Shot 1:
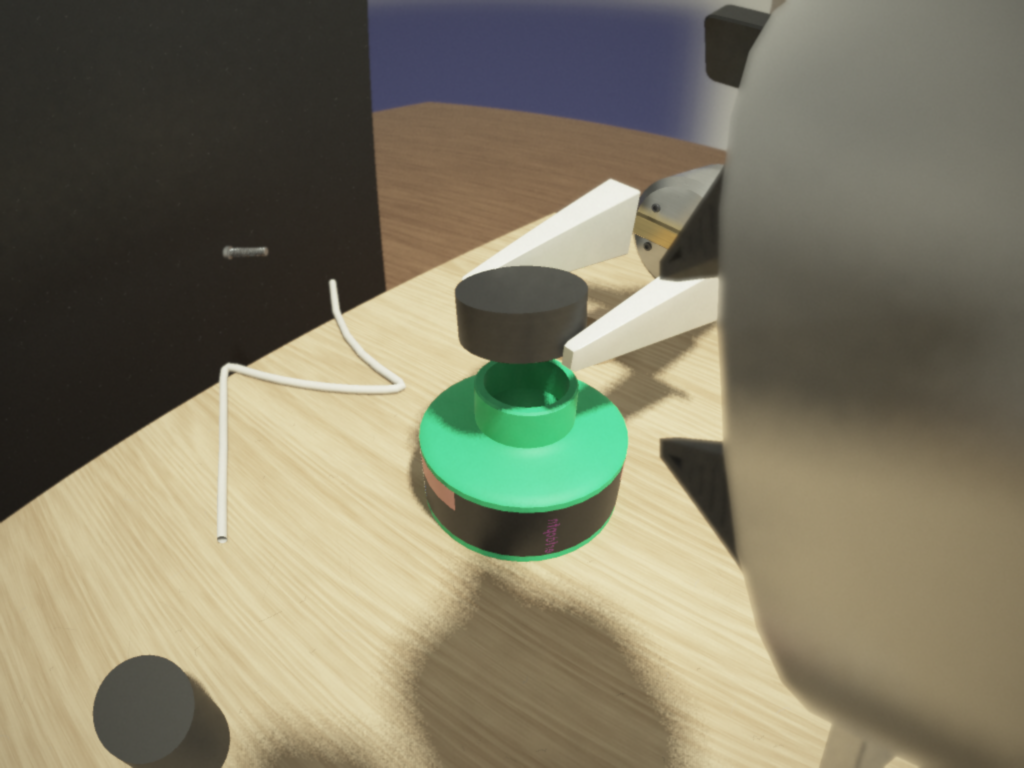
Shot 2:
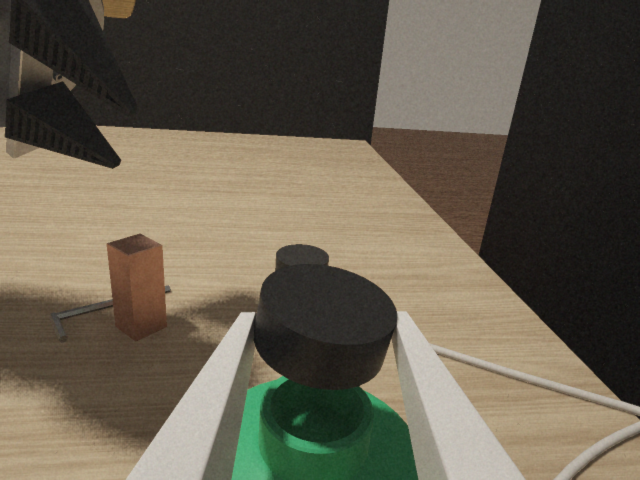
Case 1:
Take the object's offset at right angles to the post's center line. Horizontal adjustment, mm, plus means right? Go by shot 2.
1.8 mm

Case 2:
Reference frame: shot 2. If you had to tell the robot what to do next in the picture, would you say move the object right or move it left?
I'd say move it right.

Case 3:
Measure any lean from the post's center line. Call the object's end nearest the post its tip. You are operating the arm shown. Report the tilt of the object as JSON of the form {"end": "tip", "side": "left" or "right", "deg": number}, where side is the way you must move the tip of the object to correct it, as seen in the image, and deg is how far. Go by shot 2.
{"end": "tip", "side": "right", "deg": 6.5}

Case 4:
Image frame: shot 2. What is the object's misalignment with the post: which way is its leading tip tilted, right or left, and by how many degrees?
Left, 6.5 degrees

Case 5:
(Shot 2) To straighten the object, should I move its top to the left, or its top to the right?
Top to the left

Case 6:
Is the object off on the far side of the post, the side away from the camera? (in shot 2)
Yes

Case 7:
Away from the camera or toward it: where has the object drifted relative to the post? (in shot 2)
Away from it

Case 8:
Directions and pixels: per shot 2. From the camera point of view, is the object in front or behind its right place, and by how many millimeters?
Behind, 5.0 mm
